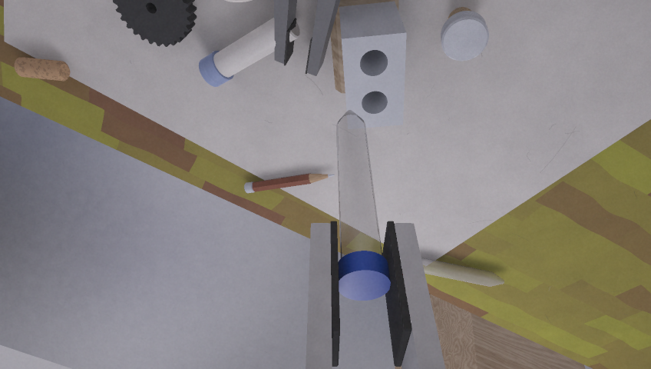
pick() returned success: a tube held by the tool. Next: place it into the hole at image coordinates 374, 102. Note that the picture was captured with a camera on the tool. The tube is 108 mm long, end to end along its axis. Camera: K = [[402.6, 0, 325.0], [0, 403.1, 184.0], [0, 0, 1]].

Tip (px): [349, 112]
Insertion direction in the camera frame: [0.00, -0.67, 0.74]
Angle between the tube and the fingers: 0.0 degrees
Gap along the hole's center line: 27.1 mm
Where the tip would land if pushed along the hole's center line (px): [347, 87]

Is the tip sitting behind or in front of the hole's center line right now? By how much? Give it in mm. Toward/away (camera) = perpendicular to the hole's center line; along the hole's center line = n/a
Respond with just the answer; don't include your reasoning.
12.6 mm in front

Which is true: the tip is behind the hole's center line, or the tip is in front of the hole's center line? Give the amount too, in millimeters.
12.6 mm in front

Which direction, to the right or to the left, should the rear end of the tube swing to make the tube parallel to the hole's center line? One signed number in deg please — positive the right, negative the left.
0.0

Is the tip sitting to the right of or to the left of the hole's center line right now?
Left

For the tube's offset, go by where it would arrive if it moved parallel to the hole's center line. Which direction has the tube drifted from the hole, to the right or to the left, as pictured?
It has drifted to the left.
